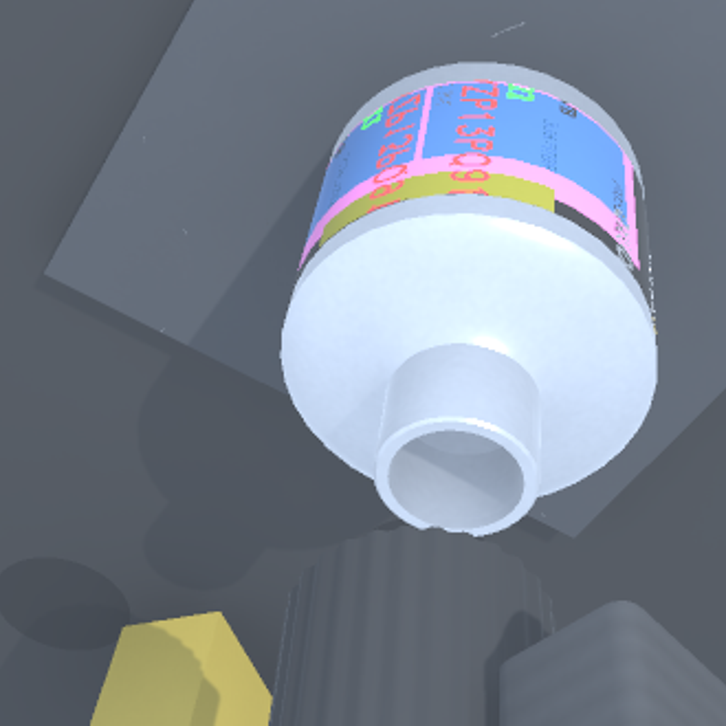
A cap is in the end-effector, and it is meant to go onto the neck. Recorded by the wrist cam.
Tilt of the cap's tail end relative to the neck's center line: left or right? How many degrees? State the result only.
Right, 3°
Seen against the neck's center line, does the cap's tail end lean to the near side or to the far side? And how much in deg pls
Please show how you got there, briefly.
If it were straight, the cap would be seen about 51° from end-on
It's seen about 48° from end-on
Its tail end leans 51 - 48 = 3° to the near side, so its leading end points to the far side
Final answer: Near side, 3°
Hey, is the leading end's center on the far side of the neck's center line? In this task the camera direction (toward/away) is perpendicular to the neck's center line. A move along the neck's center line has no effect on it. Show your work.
Leading end at [419, 626], neck at [455, 481]
Gap along the axis ≈ 16.1 mm
Pushed straight on, it lands at [438, 463]
Its miss has a component of 15.9 px to the near side
Scale that way ≈ 8.92 px/mm
Offset = 15.9 / 8.92 = 1.8 mm
Final answer: No
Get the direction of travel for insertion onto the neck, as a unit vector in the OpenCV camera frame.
[0.09, -0.55, 0.83]
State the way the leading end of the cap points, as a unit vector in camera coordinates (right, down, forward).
[0.03, -0.50, 0.86]
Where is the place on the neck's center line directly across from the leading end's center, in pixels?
[439, 644]
